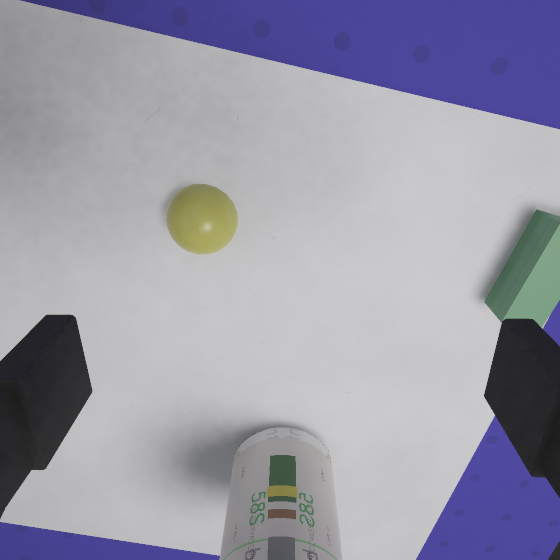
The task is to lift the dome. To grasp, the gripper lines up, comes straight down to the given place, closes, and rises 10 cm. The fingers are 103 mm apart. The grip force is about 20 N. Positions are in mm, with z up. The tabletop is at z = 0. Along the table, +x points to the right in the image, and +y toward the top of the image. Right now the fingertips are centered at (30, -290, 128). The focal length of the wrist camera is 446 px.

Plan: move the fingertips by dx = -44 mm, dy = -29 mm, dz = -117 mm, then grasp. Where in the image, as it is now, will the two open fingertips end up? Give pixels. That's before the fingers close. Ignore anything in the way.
(104, 269) and (301, 270)

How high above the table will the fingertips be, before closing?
10 mm

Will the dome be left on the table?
Yes.

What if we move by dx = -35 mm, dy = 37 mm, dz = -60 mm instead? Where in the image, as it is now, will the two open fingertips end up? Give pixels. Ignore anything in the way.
(35, 161) and (337, 162)
